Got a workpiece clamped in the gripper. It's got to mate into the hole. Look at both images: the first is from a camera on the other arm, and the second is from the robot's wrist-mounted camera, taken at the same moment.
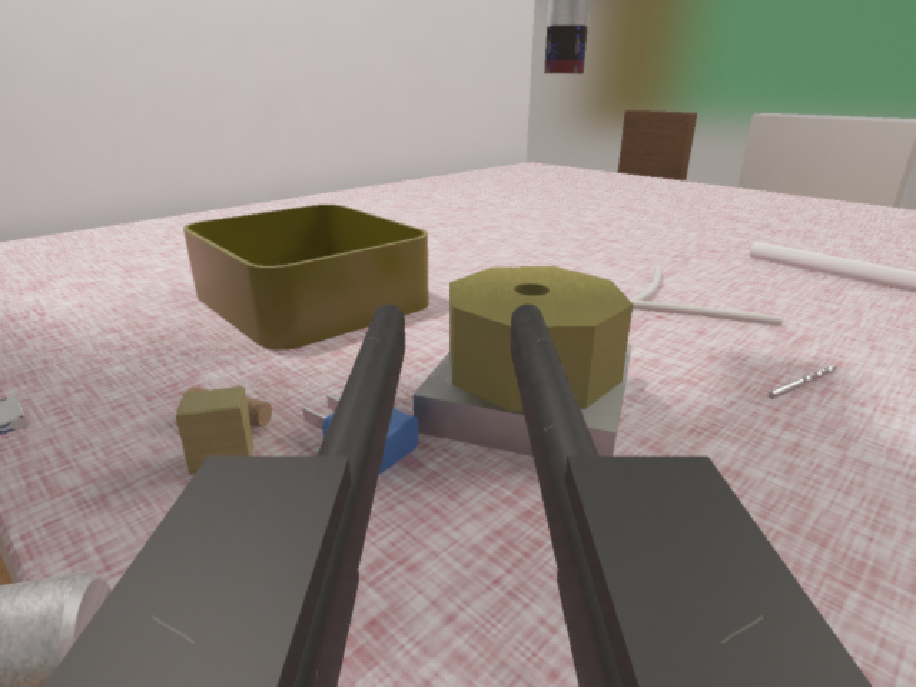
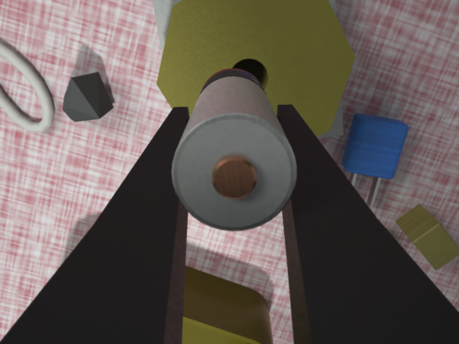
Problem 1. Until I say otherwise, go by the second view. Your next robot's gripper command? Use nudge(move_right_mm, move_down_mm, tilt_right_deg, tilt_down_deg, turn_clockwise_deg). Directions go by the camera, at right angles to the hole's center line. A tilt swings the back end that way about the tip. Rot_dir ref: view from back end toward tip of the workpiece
nudge(6.5, 4.8, 0, 0, 0)

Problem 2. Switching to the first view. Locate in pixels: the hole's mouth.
[531, 289]

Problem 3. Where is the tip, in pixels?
[563, 74]

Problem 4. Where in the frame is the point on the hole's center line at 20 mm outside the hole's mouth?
[534, 243]

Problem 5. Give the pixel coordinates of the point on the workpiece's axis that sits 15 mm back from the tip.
[567, 27]

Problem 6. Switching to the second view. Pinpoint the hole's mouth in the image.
[248, 78]

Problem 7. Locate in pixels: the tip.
[232, 101]

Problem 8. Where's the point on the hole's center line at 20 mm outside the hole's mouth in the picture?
[250, 85]

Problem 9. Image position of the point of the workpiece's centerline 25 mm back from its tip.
[233, 127]

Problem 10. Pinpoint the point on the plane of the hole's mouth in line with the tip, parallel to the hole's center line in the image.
[232, 66]

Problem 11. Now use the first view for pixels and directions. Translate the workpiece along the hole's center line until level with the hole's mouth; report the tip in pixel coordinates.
[547, 286]

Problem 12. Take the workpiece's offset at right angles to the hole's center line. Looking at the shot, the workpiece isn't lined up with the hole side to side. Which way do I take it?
Left

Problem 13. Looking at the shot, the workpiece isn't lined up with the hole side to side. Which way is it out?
Right
